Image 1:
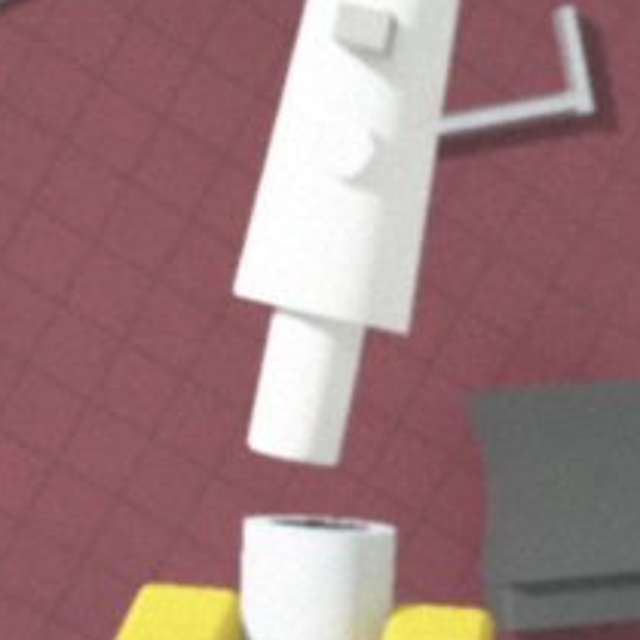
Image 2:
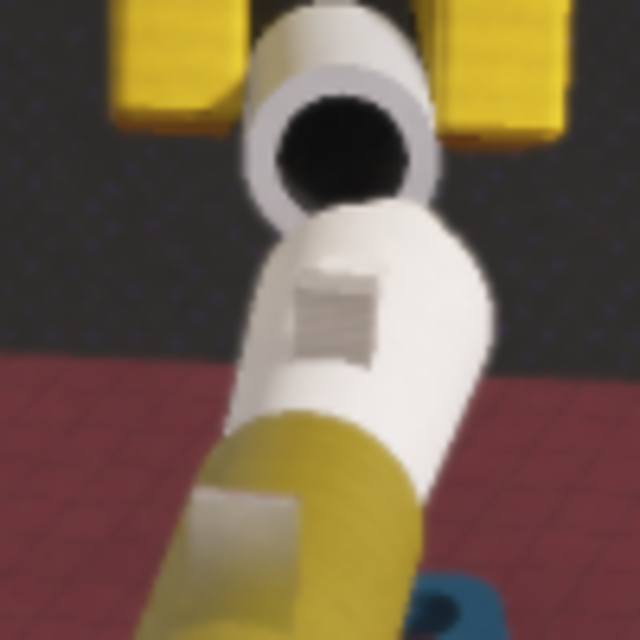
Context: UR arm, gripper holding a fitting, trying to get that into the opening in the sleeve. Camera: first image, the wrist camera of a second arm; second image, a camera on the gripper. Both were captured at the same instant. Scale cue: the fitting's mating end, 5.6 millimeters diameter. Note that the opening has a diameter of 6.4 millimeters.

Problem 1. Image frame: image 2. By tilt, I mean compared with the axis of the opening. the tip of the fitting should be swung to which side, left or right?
left
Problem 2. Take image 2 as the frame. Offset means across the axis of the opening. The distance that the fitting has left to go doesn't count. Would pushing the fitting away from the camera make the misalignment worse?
Yes
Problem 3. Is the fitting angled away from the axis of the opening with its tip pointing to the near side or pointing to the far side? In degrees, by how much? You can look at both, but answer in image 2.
2° to the far side
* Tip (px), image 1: (292, 455)
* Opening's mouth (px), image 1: (321, 524)
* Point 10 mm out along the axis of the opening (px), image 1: (328, 361)
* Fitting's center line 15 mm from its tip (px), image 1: (341, 216)
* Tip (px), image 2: (393, 254)
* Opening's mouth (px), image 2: (342, 159)
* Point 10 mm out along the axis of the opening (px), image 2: (350, 230)
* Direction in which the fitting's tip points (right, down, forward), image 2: [0.06, -0.54, 0.84]
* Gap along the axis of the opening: 4 mm
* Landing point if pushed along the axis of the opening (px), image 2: (389, 226)
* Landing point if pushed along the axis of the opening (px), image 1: (290, 518)
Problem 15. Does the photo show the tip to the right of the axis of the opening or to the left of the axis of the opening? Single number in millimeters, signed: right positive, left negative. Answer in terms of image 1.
-2
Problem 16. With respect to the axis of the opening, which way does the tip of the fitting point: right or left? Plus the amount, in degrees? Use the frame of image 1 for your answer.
9° left
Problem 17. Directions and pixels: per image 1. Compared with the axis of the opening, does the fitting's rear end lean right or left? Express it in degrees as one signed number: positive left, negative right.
-9
